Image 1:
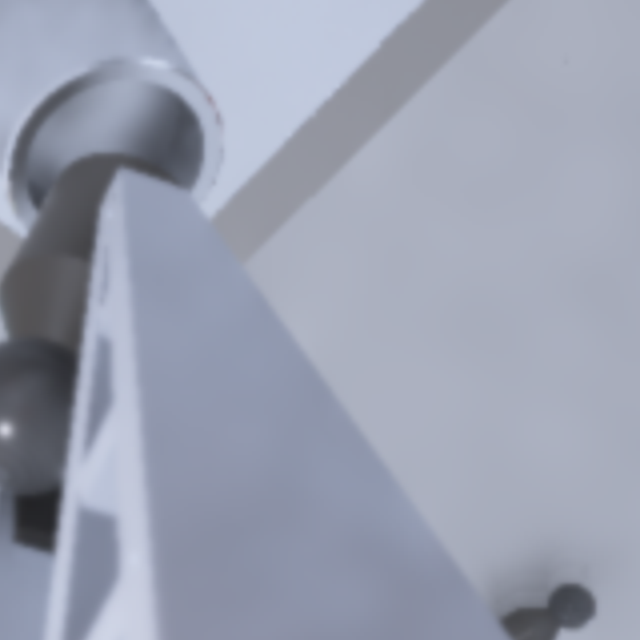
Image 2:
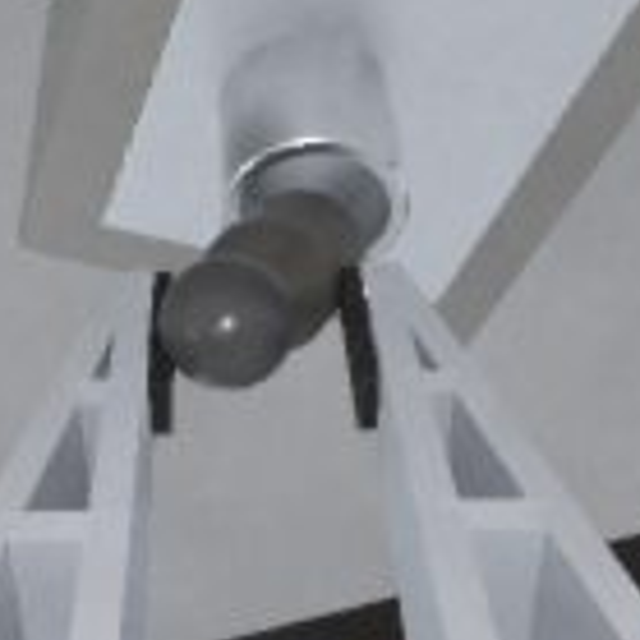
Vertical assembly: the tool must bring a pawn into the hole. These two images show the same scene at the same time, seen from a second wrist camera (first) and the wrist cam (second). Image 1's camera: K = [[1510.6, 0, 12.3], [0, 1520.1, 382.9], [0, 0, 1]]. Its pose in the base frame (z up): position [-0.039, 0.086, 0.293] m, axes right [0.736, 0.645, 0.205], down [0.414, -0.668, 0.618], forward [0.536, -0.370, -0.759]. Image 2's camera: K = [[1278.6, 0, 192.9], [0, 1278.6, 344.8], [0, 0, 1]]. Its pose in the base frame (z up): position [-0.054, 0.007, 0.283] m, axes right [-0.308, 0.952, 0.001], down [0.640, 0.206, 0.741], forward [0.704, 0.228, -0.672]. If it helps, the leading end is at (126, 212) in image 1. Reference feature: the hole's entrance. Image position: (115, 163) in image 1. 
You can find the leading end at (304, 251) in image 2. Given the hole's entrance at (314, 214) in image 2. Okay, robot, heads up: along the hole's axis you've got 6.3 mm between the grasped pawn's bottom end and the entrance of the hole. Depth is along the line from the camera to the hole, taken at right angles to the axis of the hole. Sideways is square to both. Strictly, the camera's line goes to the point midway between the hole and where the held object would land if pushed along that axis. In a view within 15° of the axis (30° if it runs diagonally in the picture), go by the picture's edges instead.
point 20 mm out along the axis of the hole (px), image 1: (174, 279)
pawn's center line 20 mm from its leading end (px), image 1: (55, 356)
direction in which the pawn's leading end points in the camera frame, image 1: [0.36, -0.70, 0.62]
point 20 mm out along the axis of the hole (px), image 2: (326, 337)
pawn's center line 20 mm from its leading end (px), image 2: (250, 301)
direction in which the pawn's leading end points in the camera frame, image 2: [0.35, -0.32, 0.88]
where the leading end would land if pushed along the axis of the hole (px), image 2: (301, 214)
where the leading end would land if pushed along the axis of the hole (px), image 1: (110, 178)
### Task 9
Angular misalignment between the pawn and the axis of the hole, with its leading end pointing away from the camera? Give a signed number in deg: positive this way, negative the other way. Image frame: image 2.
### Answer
30
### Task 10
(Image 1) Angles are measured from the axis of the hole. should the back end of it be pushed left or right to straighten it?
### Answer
right
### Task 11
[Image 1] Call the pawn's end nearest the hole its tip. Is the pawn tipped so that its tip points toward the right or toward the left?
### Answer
Its tip points toward the right.
